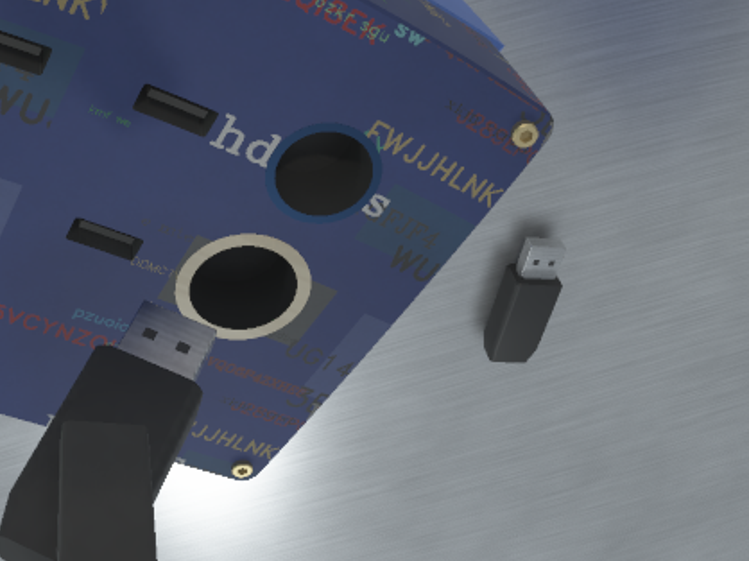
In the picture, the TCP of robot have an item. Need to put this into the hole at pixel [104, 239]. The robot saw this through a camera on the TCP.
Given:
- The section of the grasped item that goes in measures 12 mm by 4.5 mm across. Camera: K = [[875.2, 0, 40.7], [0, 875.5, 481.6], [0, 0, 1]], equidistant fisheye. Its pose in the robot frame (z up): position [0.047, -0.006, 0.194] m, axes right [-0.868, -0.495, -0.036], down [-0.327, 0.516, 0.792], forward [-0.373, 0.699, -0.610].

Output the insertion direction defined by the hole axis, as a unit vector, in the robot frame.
[0.00, 0.00, -1.00]
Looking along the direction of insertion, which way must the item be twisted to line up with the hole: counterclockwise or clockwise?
clockwise
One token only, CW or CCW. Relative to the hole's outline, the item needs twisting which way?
CW
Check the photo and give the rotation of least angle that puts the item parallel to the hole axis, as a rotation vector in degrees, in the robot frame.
[21, -17, 0]
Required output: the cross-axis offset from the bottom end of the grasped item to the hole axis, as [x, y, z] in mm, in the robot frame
[9.3, 5.6, 0.0]
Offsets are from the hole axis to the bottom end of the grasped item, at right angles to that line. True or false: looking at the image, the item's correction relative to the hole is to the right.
False
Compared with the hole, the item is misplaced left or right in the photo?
Right
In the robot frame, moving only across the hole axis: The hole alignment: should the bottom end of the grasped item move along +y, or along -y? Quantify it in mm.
+y, 5.6 mm
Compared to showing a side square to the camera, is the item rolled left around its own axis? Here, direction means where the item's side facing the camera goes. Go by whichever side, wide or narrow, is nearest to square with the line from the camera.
yes
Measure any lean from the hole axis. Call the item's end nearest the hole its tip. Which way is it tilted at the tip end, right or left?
right
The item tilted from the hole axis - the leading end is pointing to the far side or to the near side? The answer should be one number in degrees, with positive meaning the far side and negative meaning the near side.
-6.7
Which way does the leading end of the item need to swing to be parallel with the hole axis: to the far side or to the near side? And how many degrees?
far side, 6.7 deg
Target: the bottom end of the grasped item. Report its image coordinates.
(178, 322)
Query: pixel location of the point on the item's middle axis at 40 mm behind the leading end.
(60, 541)
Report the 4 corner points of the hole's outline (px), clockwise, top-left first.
(75, 216), (144, 240), (132, 261), (64, 238)
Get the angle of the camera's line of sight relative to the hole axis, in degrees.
36.5 deg
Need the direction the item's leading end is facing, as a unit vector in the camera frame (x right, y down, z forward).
[0.46, -0.79, 0.41]
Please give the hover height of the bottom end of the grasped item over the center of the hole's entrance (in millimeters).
20.8 mm
